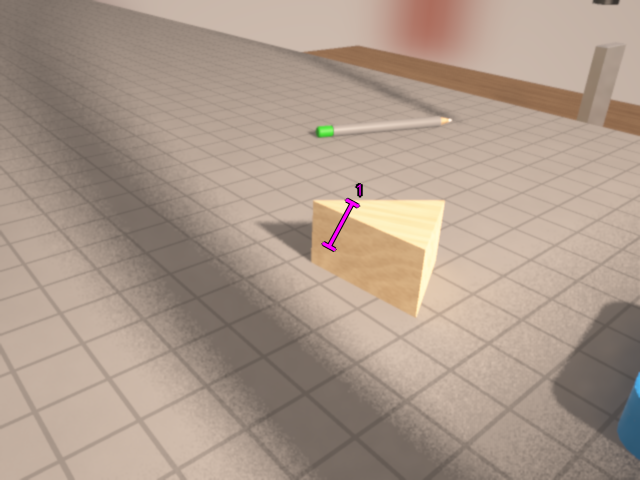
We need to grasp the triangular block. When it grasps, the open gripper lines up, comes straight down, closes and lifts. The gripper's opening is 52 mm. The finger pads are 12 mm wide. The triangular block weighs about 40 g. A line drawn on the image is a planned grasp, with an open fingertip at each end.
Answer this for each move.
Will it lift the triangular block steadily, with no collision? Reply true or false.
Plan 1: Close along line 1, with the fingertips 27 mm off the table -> true
